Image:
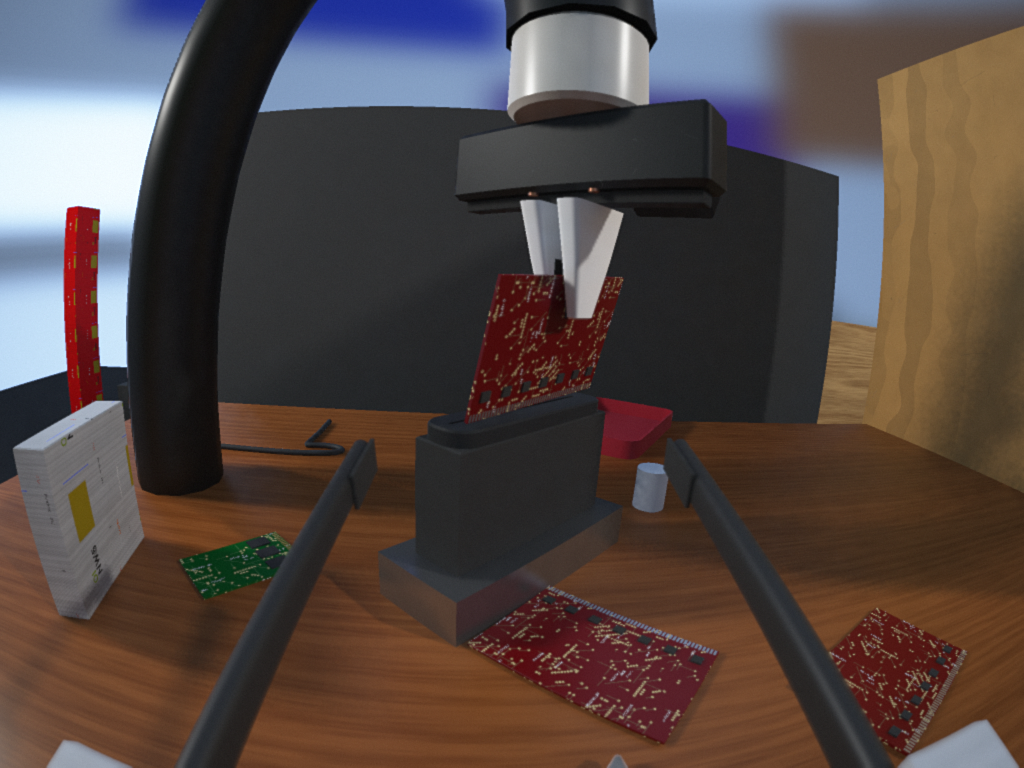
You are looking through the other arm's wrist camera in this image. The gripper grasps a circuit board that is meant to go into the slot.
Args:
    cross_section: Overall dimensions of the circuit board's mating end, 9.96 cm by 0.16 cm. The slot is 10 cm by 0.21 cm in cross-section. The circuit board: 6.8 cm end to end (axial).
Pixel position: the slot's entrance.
(519, 408)
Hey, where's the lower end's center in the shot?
(535, 402)
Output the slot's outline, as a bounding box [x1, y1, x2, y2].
[451, 396, 572, 423]
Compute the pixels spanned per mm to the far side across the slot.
0.5
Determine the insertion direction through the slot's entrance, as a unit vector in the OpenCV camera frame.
[-0.06, 0.98, 0.20]
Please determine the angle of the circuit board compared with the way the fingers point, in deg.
16
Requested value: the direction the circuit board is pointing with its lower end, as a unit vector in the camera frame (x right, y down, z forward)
[-0.23, 0.89, 0.40]
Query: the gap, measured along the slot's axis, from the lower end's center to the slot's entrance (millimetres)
5
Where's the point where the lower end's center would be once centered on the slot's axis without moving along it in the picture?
(520, 399)
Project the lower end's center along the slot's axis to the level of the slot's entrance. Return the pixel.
(535, 411)
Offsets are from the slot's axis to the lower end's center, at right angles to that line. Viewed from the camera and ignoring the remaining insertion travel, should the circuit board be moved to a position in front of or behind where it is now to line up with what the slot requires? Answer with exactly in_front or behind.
behind
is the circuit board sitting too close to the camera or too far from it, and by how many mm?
too close to the camera, 6 mm
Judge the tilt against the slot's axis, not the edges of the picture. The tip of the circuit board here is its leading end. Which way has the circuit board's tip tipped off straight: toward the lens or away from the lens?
Away from the lens, by 12°.
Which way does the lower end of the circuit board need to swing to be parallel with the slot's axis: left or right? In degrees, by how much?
11° right
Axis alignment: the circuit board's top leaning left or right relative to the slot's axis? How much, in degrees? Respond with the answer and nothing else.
11° right
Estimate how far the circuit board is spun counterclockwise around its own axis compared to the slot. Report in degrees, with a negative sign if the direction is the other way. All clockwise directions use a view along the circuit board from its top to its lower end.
0
